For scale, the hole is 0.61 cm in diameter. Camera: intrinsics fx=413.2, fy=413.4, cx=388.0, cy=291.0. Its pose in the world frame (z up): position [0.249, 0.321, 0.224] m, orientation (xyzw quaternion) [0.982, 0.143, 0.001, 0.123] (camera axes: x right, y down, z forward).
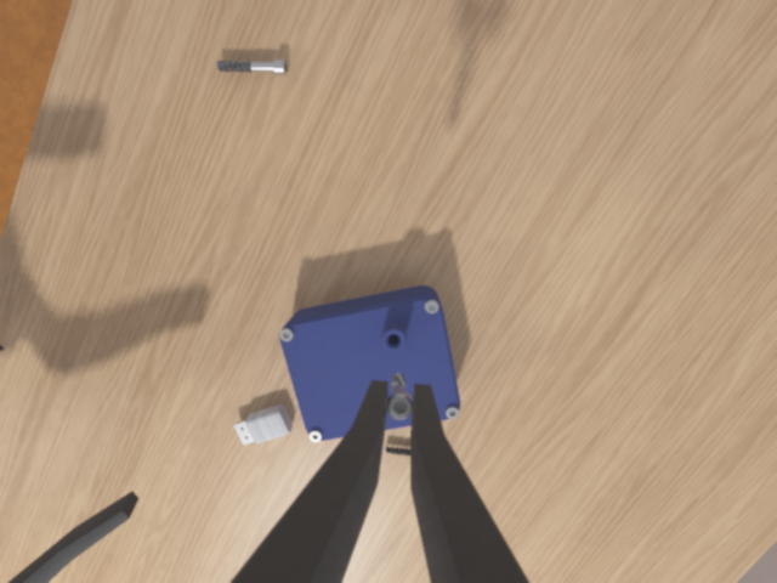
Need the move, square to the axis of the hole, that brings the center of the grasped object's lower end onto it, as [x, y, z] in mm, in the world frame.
[-2.1, -1.7, 0.0]
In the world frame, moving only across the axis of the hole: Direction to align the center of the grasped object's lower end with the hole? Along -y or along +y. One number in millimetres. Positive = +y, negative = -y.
-1.7
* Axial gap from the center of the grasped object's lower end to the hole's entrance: 43.1 mm
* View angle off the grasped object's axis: 14°
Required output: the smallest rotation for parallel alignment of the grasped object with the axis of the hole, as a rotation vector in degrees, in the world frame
[11, 2, 0]
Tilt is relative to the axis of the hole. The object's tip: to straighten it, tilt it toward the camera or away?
Toward, by 12°.
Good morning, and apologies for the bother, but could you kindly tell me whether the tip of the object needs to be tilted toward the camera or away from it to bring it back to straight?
Toward
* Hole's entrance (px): (393, 340)
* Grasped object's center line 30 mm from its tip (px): (399, 404)
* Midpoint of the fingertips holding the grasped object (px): (399, 404)
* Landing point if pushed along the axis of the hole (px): (399, 338)
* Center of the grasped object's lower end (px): (398, 379)
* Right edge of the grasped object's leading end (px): (404, 379)
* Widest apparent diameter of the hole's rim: 13 px
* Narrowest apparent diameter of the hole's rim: 12 px
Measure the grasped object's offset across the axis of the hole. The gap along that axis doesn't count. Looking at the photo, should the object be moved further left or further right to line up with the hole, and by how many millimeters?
Further left, 2.5 mm
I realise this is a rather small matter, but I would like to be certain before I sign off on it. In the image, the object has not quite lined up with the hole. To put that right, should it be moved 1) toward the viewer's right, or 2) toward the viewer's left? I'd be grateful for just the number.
2
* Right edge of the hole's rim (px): (400, 341)
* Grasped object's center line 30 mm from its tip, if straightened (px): (397, 422)
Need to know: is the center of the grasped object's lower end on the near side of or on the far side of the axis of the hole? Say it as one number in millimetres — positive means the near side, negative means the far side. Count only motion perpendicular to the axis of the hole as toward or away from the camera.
1.1
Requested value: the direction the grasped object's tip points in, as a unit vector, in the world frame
[0.03, -0.20, -0.98]
